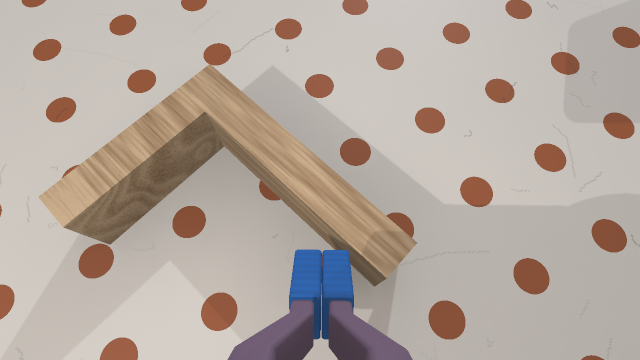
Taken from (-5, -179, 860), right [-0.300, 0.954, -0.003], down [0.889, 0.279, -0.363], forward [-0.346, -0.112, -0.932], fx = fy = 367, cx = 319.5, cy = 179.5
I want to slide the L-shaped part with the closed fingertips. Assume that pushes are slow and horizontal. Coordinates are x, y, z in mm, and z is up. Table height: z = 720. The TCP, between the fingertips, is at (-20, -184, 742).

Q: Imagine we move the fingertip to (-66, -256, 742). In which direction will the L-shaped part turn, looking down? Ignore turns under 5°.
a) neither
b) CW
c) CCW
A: a

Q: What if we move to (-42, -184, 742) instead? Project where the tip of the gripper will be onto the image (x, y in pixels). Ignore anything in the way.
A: (341, 206)
